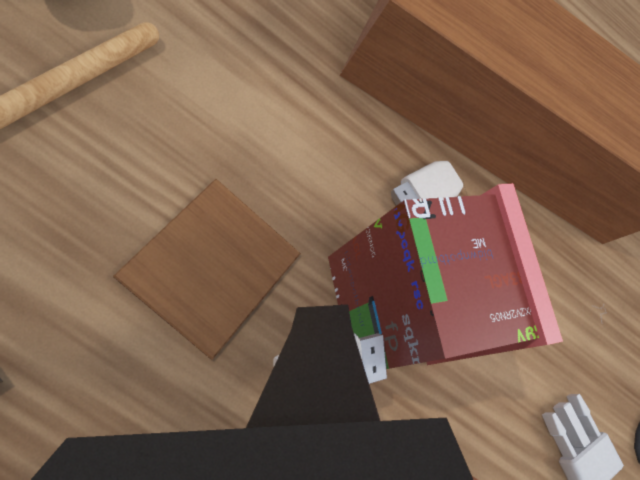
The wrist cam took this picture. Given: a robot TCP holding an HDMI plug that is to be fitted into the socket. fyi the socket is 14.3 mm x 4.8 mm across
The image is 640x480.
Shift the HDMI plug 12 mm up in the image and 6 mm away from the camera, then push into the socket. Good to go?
Not yet. Tilt the HDMI plug's back end 3.4 degrees up in the image, pivoting on its tip. Turn it 21.8 degrees counterclockwise, as seen from its back end. Then make that move, and push it straight in.
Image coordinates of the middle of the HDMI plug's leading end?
(381, 354)
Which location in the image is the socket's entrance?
(374, 317)
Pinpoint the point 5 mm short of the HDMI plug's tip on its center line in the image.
(367, 358)
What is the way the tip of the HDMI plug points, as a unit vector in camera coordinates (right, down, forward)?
[0.89, -0.14, 0.43]
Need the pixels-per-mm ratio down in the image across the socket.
3.0
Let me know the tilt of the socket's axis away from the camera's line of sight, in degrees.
61.2 degrees
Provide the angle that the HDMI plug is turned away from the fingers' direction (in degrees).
63.5 degrees
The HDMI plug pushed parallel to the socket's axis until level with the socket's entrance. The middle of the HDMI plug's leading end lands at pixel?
(390, 352)
